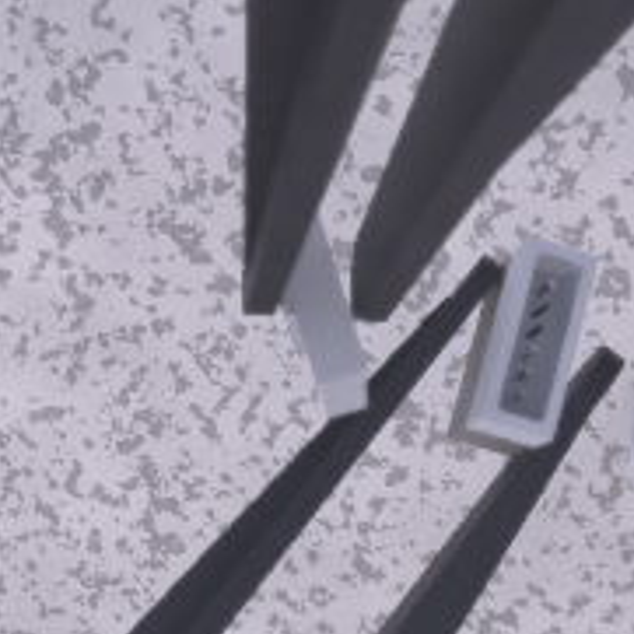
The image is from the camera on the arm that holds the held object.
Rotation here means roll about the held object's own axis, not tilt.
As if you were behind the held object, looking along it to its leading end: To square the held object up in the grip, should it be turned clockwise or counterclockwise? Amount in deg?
Clockwise, 17°
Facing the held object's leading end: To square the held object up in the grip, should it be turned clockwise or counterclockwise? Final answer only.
Counterclockwise
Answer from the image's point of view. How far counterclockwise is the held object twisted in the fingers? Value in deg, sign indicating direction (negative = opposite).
17
